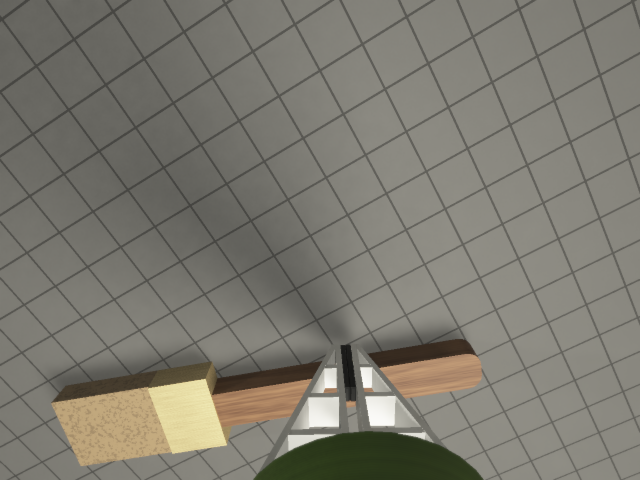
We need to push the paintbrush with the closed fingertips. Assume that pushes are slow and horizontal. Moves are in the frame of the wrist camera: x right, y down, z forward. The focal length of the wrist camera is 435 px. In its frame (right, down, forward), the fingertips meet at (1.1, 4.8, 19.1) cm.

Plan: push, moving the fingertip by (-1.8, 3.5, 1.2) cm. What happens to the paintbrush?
It slides, and turns clockwise by about 20° (seen from above).

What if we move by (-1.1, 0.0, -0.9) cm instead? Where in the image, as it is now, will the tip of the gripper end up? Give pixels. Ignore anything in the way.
(319, 355)
